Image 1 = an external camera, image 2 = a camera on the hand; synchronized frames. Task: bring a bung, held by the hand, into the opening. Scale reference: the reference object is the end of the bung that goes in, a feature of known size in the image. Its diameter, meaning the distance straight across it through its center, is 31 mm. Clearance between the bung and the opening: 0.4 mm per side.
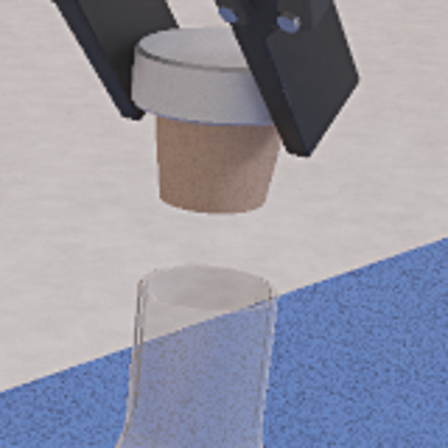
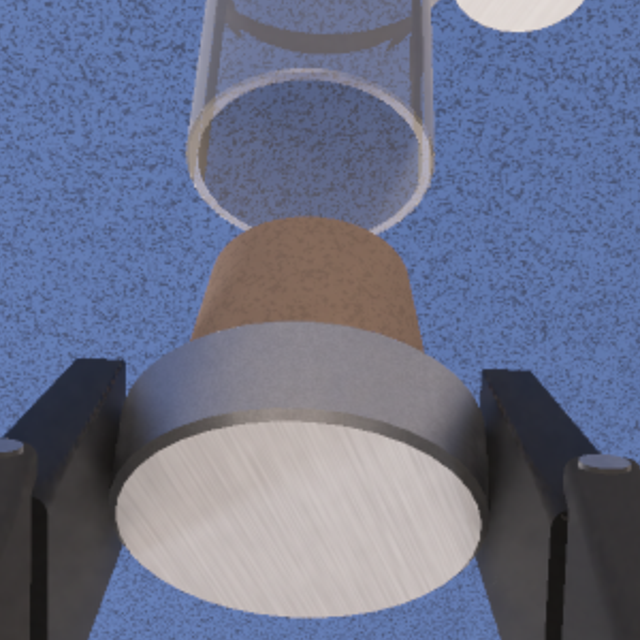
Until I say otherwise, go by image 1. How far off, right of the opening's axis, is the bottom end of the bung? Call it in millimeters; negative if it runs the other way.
-1.3
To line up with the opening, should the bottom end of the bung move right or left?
Right
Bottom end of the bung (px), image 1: (212,198)
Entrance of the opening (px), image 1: (208,287)
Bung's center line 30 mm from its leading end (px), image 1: (225,74)
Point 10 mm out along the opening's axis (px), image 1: (212,249)
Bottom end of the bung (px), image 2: (310,284)
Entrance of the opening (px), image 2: (310,164)
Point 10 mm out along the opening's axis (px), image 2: (307,215)
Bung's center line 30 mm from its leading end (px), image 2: (300,479)
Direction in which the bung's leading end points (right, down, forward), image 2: [0.03, -0.73, 0.68]
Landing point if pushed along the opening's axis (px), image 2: (316,160)
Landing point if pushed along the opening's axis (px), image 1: (202,287)
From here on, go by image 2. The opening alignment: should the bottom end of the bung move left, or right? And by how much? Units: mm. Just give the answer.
Left, 0.9 mm
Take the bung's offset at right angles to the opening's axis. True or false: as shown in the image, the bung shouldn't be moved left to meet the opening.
False
